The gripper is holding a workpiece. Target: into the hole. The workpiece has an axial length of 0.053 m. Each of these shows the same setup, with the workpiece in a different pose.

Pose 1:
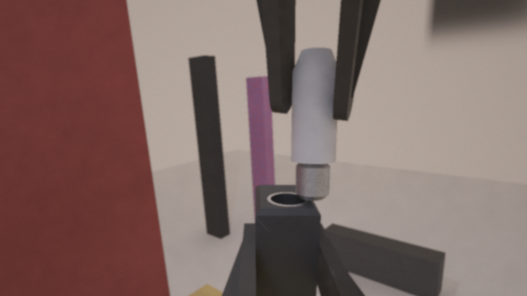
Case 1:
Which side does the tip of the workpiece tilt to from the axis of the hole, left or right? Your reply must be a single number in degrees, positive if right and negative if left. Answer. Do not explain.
0.9
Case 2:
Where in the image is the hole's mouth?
[287, 199]
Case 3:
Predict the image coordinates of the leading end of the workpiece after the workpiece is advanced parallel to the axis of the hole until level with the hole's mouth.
[311, 199]

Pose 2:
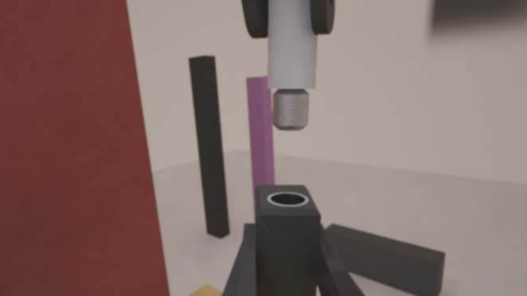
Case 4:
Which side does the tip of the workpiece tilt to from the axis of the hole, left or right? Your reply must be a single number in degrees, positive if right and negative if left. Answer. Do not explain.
0.0
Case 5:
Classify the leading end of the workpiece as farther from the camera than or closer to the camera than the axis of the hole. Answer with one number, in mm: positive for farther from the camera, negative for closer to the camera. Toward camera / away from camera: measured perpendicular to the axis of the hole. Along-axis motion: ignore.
0.0
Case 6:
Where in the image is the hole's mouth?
[287, 199]
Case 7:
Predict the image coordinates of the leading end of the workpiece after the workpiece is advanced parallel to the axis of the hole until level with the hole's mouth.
[287, 199]

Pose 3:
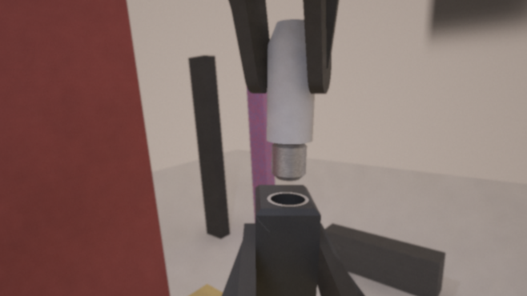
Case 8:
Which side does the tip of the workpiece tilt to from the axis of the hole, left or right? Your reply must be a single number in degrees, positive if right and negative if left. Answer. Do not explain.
0.0
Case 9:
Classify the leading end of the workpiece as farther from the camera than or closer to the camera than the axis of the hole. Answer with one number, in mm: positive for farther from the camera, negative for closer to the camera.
-0.2
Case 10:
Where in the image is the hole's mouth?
[287, 199]
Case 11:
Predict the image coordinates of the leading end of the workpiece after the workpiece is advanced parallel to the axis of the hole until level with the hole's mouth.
[287, 199]

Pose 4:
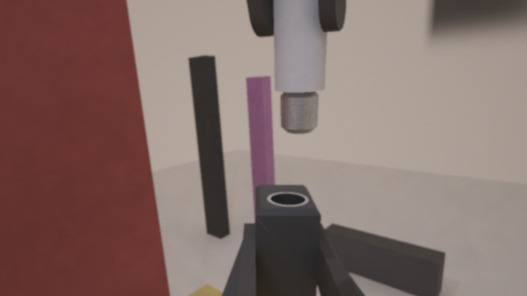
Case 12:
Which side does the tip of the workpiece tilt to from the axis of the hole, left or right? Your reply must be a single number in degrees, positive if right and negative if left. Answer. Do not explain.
1.4
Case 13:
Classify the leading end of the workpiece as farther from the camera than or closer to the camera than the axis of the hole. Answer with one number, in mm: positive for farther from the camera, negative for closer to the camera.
-2.9
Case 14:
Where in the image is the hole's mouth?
[287, 199]
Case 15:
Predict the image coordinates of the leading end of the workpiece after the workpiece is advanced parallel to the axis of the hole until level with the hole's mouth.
[296, 202]
